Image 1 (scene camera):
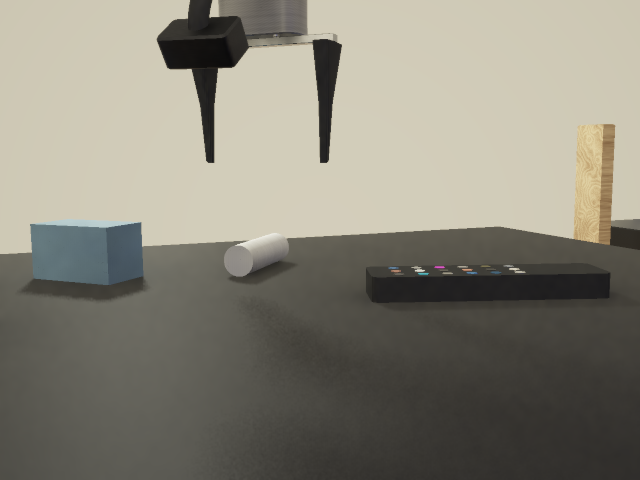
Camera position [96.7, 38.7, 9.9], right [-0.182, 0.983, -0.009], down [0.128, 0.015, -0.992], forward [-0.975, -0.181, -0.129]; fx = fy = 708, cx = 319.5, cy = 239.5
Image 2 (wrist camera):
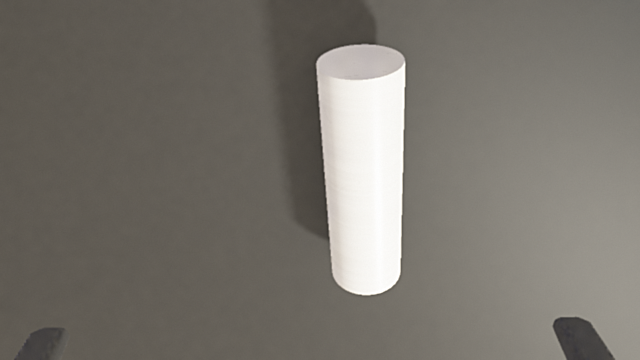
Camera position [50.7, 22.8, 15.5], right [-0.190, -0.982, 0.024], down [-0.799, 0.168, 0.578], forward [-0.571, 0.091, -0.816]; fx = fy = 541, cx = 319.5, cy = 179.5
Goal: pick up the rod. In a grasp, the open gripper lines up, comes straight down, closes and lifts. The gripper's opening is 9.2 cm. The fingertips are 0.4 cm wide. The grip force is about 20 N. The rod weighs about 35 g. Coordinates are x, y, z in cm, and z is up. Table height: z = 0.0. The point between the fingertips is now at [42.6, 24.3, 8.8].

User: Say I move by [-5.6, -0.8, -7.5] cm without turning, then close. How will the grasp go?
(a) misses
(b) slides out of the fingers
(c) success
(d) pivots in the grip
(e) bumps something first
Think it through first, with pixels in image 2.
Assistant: Open fingertips: [235, 261] and [490, 256]
Their height above the table: 1.3 cm
Way in: clear.
The fingers overlap it by 1.2 cm from their tips.
Width at the pads: 2.4 cm
Once gripped, the pads press on it about 5° from head-on.
Weight: about 35 g
Center of mass: [363, 179], 3.5 cm horizontally from the middle of where it's gripped
The pads can hold that.
Answer: c

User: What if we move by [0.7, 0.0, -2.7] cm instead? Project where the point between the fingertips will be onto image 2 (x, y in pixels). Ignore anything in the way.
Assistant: [305, 212]

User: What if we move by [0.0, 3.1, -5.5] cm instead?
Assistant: [202, 184]

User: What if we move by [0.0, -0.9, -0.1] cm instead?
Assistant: [360, 318]

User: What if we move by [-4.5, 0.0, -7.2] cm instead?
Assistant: [335, 243]

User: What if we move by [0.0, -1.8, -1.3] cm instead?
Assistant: [397, 264]

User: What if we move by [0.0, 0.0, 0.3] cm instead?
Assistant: [313, 339]
